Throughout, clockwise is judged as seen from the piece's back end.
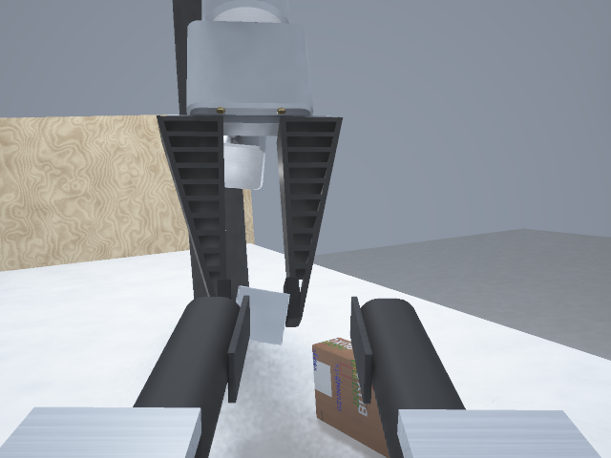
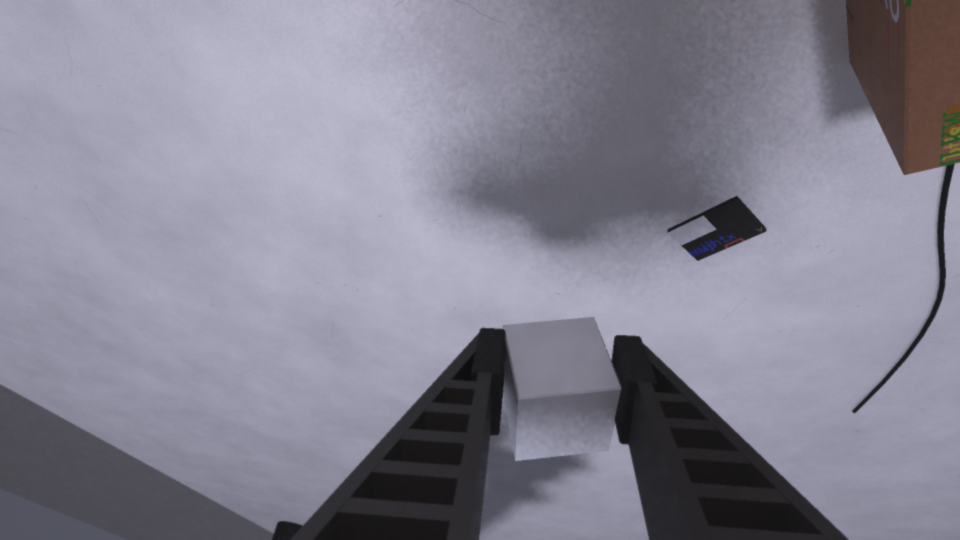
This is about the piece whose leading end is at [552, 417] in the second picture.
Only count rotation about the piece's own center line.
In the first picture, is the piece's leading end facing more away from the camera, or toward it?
toward

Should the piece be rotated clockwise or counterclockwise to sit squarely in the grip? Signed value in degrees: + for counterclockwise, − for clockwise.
-12
